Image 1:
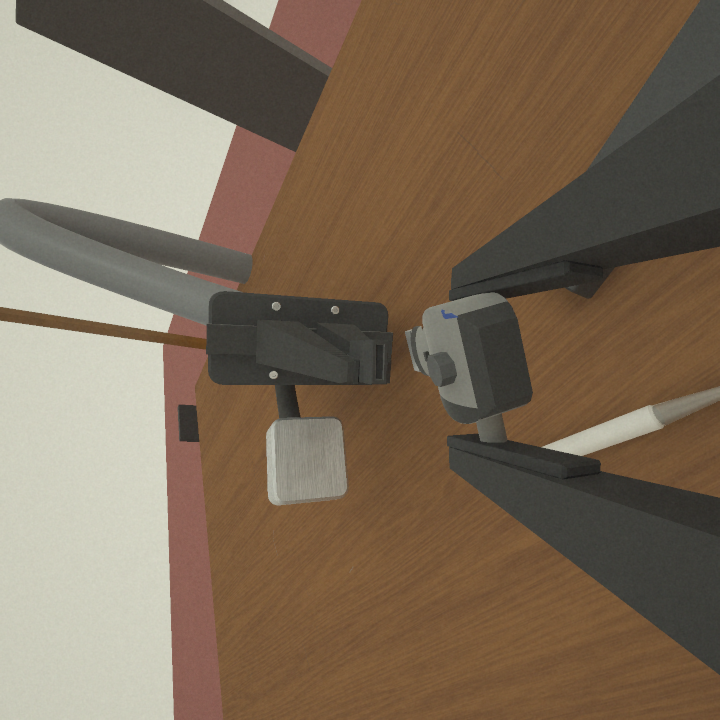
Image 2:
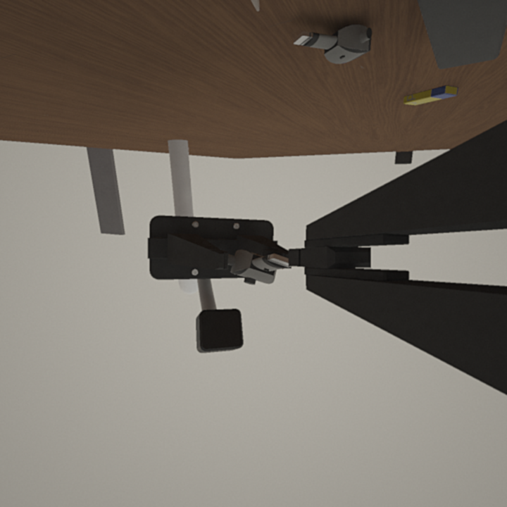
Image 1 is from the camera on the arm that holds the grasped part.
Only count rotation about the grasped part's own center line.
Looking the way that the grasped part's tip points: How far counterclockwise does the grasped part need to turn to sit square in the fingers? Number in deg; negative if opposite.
-17

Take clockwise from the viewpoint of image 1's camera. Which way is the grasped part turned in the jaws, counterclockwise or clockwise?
counterclockwise

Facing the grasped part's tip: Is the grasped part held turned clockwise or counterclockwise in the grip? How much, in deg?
clockwise, 17 degrees
